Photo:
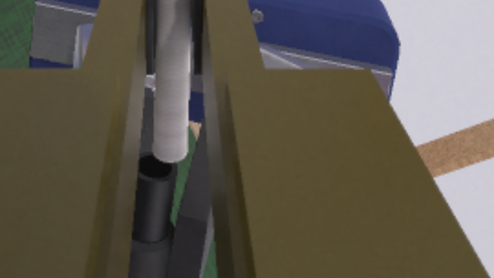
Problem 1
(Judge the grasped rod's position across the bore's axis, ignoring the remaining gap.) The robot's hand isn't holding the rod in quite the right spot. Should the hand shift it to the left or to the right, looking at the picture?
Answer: It should shift it to the left.
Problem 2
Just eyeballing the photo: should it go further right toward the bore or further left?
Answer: It should go further left.
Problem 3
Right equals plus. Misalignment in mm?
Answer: 2.9 mm
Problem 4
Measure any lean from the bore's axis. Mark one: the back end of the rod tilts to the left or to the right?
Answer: left
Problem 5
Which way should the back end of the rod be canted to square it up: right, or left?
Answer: It should be canted right.
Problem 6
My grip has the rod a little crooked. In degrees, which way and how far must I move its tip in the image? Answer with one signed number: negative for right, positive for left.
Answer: 6°
